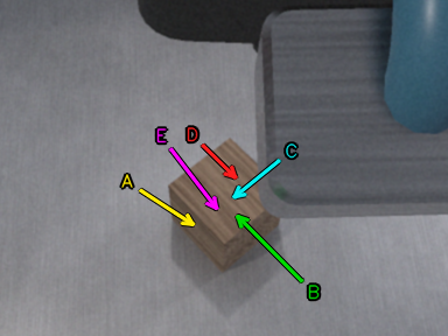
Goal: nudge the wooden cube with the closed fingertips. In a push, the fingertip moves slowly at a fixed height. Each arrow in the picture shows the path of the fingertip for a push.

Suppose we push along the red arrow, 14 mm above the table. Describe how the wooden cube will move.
It slides, and turns clockwise by about 25° (seen from above).
